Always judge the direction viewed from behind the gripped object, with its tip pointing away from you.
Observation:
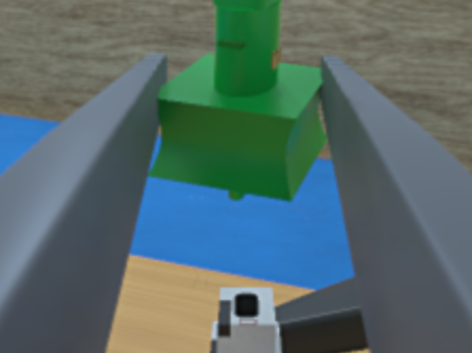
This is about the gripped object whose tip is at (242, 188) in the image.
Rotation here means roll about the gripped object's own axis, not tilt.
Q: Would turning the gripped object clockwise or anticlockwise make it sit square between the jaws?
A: anticlockwise

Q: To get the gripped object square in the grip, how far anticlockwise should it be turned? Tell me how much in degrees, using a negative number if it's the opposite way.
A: +18
